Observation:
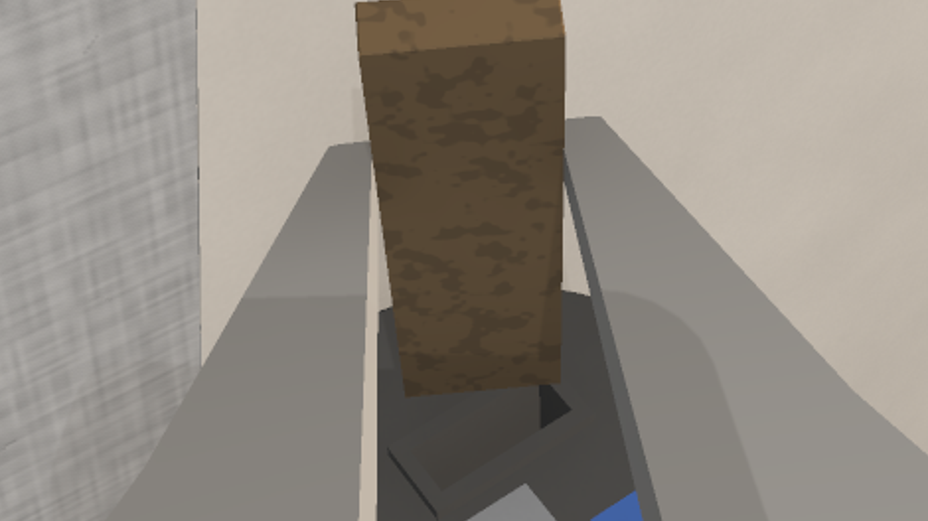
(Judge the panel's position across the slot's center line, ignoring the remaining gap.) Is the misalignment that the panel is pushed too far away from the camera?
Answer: Yes

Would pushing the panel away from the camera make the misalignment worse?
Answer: Yes

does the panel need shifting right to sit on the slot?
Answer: yes

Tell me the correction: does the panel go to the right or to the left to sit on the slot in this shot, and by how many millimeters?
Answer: To the right, 1 millimeter

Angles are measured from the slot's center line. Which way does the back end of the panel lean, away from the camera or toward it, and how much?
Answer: Toward the camera, 6 degrees.

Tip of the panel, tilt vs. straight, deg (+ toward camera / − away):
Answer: -6°

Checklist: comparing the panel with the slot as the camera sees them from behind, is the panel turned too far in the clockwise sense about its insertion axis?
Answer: Yes
